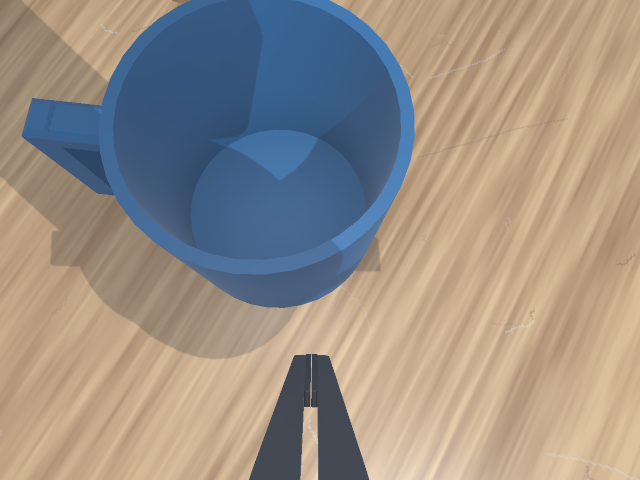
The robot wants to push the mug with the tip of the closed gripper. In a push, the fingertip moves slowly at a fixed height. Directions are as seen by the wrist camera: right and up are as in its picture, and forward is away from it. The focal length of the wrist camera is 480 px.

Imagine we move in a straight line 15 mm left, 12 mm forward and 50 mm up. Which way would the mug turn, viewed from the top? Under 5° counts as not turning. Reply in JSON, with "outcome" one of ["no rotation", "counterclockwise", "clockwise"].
{"outcome": "no rotation"}
